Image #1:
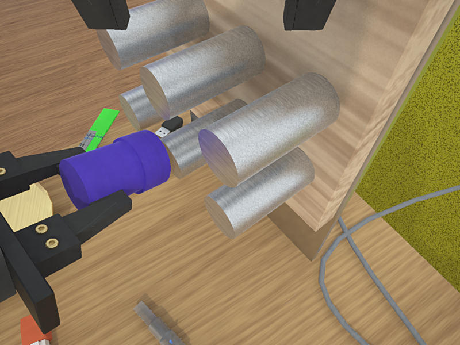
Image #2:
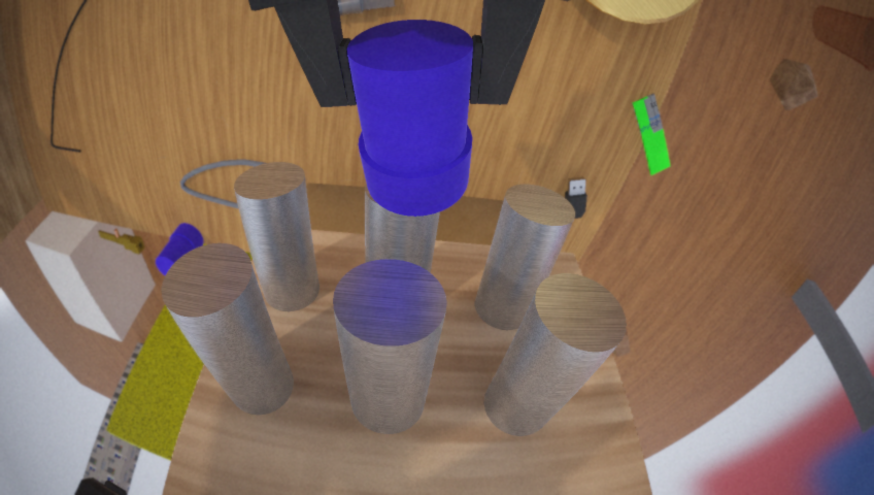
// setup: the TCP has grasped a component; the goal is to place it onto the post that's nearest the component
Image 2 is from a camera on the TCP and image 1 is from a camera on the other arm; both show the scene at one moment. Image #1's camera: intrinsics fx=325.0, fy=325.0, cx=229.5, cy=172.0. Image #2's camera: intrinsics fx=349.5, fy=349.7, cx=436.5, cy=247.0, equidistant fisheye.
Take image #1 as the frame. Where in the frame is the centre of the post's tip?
(169, 159)
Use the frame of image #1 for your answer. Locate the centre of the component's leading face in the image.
(153, 156)
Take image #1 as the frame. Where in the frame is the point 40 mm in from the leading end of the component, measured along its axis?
(81, 185)
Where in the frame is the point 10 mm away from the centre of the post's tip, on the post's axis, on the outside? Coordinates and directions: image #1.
(153, 168)
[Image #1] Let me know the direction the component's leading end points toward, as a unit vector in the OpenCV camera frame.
[0.67, -0.35, 0.66]
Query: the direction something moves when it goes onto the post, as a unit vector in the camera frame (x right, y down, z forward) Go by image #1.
[0.79, -0.49, 0.38]
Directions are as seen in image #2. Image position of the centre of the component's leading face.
(417, 176)
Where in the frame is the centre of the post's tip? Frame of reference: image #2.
(403, 188)
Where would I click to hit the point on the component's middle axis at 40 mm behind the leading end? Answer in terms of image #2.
(410, 54)
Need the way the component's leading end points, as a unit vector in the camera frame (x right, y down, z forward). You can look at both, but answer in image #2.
[0.00, 0.52, 0.85]
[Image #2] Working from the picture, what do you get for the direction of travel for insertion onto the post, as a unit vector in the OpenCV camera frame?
[-0.12, 0.75, 0.65]
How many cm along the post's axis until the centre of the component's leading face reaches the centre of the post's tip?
0.7 cm
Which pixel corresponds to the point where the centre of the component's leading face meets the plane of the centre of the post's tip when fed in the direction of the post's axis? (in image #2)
(415, 195)
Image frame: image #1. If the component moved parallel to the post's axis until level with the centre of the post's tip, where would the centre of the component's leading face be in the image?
(164, 150)
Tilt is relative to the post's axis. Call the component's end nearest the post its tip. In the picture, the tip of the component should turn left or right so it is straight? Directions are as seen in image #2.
left
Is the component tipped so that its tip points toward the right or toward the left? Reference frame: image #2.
Its tip points toward the right.
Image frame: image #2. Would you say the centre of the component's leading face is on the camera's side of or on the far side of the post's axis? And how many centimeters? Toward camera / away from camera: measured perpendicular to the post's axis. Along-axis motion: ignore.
camera's side, 0.4 cm
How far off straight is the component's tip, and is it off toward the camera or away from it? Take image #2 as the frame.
18.1°, away from the camera
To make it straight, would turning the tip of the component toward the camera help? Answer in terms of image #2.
Yes
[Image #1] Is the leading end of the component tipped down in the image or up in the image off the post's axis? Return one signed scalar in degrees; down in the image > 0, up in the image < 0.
5.9
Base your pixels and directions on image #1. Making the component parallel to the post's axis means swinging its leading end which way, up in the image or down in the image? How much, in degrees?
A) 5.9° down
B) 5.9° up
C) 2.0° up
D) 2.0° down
B
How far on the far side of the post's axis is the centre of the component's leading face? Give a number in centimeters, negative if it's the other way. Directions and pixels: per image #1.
-0.1
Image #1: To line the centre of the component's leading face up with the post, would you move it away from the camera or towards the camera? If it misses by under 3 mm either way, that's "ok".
ok
